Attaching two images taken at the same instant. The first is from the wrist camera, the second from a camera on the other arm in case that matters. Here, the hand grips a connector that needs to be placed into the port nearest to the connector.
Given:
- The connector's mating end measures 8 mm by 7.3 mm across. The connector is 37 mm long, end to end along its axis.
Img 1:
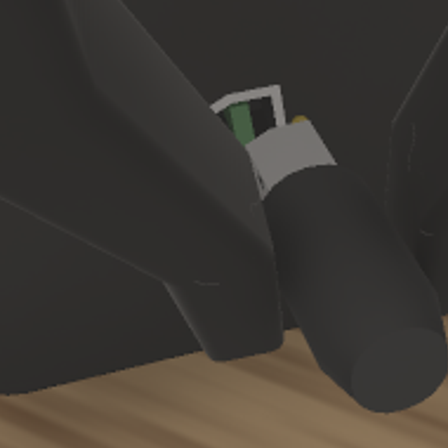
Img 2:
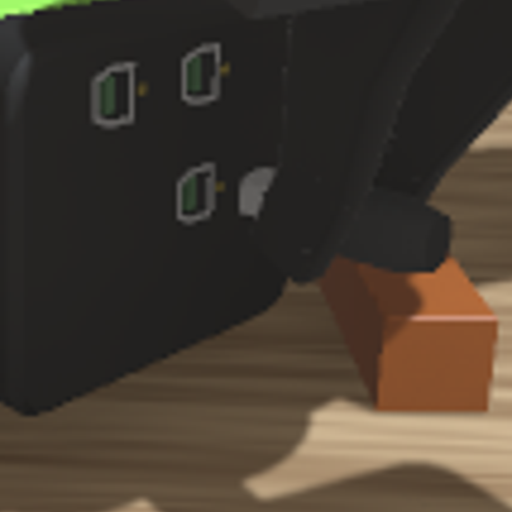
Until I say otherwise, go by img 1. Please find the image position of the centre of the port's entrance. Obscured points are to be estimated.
(245, 134)

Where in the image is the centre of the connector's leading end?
(280, 159)

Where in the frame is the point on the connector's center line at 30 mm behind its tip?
(374, 324)

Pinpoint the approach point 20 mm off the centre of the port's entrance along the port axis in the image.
(281, 231)

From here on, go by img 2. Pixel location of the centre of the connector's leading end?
(250, 192)

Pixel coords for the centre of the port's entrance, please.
(195, 194)

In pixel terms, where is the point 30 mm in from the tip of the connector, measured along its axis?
(400, 233)

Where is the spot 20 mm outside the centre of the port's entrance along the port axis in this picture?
(280, 223)

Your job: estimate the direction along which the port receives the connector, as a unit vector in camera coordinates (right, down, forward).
[-0.70, -0.23, 0.68]

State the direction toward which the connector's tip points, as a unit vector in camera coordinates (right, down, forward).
[-0.76, -0.20, 0.62]

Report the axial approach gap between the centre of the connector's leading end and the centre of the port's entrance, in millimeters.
11 mm

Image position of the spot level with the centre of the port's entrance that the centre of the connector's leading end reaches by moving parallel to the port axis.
(203, 177)

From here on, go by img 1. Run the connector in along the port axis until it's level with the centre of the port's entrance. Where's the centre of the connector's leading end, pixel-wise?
(260, 107)

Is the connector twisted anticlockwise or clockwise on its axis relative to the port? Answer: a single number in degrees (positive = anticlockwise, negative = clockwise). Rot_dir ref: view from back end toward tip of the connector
-1

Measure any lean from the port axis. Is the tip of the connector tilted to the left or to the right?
The tip is tilted to the left.

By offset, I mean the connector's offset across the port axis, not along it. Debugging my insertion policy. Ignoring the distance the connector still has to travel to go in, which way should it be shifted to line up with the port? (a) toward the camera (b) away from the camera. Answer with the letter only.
b
